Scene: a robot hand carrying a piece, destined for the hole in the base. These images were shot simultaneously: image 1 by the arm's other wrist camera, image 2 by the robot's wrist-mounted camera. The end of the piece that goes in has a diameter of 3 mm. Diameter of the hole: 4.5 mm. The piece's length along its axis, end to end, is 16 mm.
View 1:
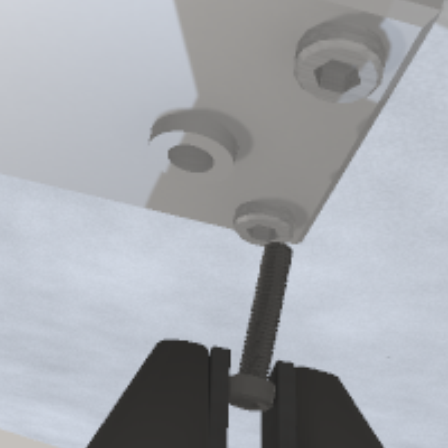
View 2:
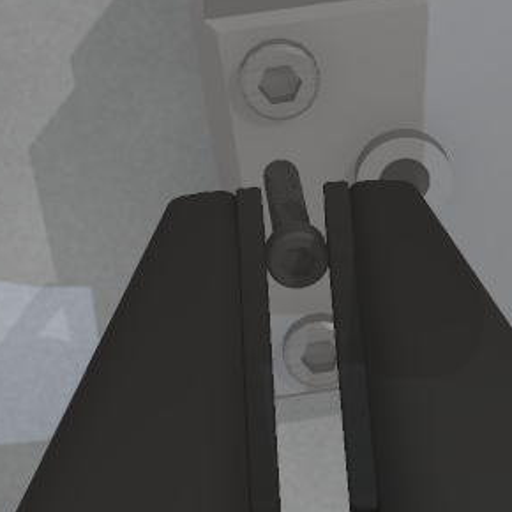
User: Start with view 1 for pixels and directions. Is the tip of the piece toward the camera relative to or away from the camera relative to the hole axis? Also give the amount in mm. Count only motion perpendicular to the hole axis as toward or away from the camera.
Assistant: 5.2 mm away
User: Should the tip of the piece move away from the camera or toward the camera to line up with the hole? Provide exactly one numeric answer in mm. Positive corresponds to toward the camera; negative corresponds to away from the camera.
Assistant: +5.2
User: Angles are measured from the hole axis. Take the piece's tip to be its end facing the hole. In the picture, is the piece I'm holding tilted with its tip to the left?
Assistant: No
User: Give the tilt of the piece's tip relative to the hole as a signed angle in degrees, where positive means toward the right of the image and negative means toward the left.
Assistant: +2°
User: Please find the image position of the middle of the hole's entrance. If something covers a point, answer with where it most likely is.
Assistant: (190,159)
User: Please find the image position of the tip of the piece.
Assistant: (278,248)
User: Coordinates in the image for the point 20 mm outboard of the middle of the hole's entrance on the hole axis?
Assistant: (147,356)
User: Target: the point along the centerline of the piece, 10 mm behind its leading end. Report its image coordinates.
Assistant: (260,340)
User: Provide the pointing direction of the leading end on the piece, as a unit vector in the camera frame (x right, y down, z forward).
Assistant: [0.20, -0.94, 0.29]
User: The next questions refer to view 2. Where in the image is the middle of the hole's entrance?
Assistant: (404,181)
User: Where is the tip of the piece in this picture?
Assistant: (280,175)
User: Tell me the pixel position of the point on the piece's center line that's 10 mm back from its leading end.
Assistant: (291,225)
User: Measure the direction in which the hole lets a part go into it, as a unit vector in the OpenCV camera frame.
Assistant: [-0.13, -0.41, 0.90]
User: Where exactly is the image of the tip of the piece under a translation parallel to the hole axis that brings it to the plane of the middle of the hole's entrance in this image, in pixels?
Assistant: (278,153)
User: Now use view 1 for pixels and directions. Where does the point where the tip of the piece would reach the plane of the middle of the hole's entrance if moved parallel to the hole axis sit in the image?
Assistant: (285,207)
